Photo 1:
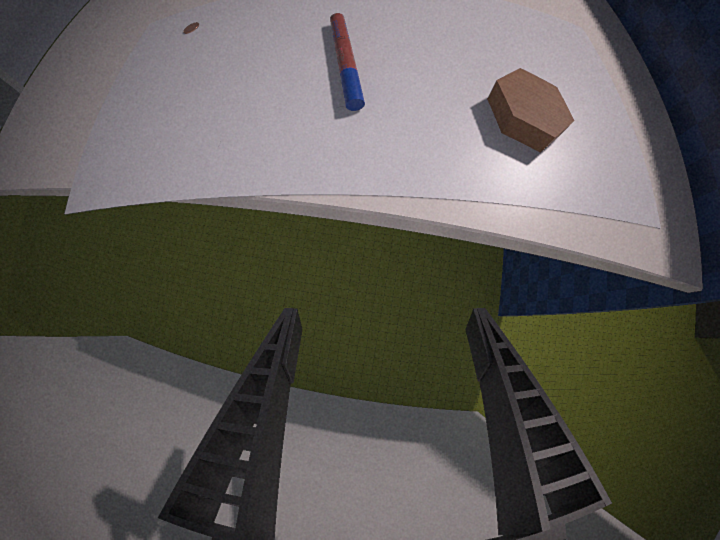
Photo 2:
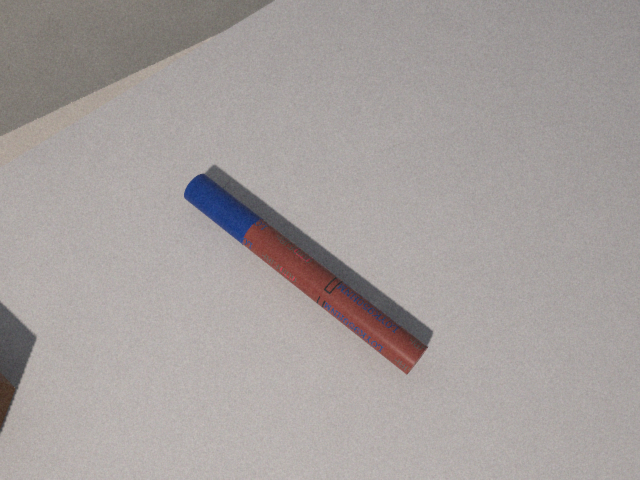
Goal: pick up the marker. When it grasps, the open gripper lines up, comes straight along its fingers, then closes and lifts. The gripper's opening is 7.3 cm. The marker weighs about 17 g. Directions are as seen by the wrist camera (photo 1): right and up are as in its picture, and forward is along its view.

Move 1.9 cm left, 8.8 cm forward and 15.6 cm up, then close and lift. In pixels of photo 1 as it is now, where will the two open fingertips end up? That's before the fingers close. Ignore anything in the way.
(304, 102) and (395, 100)

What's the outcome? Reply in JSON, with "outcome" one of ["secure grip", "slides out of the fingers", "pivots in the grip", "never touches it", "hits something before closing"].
{"outcome": "never touches it"}

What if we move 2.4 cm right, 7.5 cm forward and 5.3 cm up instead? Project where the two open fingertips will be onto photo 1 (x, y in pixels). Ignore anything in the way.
(357, 221) and (462, 223)
